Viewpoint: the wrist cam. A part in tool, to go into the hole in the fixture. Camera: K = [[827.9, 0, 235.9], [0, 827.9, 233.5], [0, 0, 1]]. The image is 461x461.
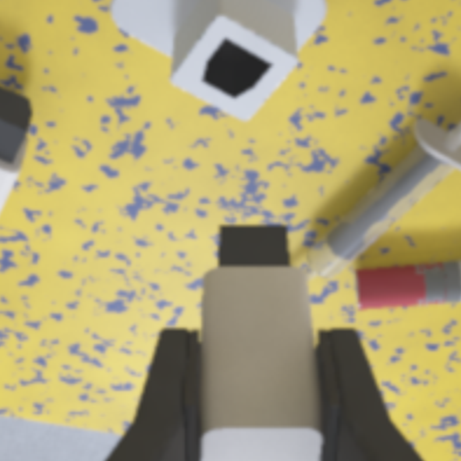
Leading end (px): (252, 248)

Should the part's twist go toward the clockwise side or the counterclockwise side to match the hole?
clockwise

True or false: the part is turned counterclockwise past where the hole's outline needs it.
True

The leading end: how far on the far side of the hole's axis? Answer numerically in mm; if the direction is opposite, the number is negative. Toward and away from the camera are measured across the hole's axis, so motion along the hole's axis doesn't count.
2.6

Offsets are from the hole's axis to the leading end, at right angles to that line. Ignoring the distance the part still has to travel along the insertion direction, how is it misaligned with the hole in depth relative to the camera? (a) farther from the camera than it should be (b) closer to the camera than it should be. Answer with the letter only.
a
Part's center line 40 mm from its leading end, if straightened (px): (255, 425)

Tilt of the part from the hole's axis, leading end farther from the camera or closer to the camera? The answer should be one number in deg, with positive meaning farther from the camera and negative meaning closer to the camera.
6

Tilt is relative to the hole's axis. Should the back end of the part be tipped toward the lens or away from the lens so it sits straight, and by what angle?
Away from the lens, 6°
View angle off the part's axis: 42 deg
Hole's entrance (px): (233, 71)
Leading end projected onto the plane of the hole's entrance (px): (249, 79)
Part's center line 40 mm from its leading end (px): (259, 412)

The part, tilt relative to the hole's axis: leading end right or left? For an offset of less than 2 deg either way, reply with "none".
none

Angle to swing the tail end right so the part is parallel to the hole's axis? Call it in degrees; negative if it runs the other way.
-1
